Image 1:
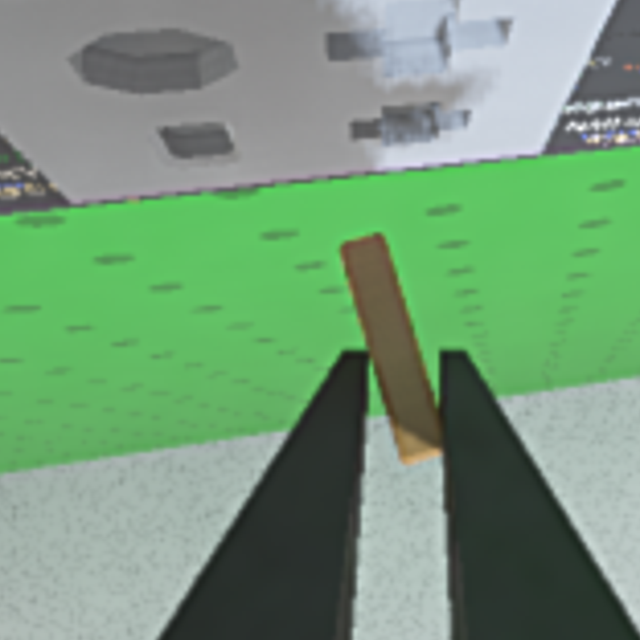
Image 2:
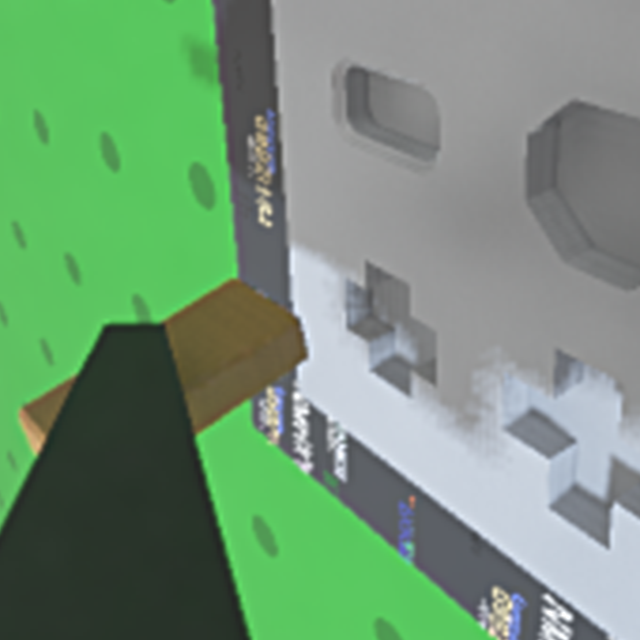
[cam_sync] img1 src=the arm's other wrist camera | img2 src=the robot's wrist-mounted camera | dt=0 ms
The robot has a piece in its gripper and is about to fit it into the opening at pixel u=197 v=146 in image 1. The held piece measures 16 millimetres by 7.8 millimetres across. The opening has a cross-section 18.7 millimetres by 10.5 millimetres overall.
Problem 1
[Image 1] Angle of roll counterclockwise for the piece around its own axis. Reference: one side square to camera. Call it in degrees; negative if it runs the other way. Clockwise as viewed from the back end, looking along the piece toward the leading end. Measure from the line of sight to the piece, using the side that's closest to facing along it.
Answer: -1.6

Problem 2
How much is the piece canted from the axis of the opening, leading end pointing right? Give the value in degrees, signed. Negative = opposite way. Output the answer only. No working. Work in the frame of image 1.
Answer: -9.3

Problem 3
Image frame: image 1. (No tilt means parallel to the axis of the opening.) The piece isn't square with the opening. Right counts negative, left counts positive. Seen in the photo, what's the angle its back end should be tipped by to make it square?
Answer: 9.3°

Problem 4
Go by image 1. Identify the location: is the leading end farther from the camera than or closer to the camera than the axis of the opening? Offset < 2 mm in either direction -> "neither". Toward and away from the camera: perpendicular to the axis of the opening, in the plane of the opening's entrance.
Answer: neither

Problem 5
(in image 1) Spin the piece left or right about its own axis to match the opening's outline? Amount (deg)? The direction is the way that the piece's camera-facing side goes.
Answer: 1.7 degrees right
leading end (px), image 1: (362, 247)
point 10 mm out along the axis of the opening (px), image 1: (202, 205)
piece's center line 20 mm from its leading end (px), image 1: (397, 364)
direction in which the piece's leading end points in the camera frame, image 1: [-0.31, -0.92, 0.23]
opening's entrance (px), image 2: (382, 115)
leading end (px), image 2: (272, 314)
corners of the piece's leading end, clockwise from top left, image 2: (237, 277), (300, 317), (309, 354), (247, 312)
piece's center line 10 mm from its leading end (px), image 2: (214, 352)
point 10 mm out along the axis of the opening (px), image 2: (325, 135)
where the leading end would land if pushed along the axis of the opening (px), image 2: (379, 265)
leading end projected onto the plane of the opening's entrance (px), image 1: (348, 134)

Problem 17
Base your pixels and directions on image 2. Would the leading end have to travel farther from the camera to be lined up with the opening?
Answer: no

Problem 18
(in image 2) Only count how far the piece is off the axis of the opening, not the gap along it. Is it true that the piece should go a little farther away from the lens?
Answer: No

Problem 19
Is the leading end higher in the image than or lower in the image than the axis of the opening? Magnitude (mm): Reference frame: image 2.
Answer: 19 mm lower

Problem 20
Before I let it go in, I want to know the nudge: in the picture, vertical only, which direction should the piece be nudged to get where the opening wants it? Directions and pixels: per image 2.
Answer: Up
